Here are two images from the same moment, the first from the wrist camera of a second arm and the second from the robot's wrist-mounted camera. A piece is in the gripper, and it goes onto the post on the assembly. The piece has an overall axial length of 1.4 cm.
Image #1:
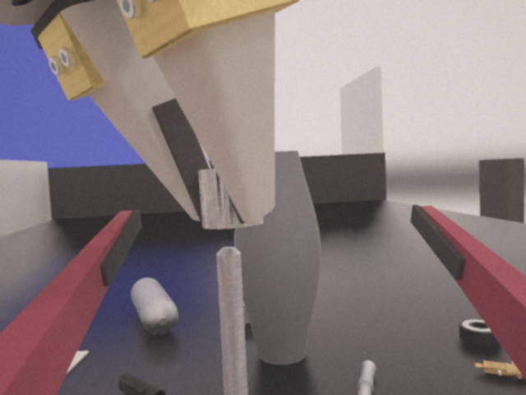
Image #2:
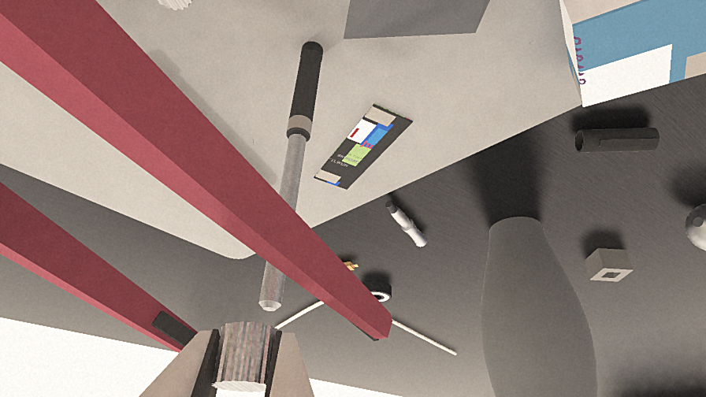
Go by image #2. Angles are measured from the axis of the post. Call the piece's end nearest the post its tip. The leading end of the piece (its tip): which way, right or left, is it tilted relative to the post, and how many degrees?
Left, 2°
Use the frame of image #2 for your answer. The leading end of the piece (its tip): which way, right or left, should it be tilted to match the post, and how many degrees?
Right, 2°
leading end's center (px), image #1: (233, 224)
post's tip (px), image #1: (228, 247)
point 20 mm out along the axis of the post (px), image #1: (224, 170)
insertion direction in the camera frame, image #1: [0.05, 1.00, 0.07]
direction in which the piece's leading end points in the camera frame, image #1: [0.08, 1.00, 0.04]
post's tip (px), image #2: (269, 309)
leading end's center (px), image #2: (250, 330)
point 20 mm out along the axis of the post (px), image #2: (256, 386)
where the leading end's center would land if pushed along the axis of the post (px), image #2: (255, 307)
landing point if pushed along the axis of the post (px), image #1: (234, 250)
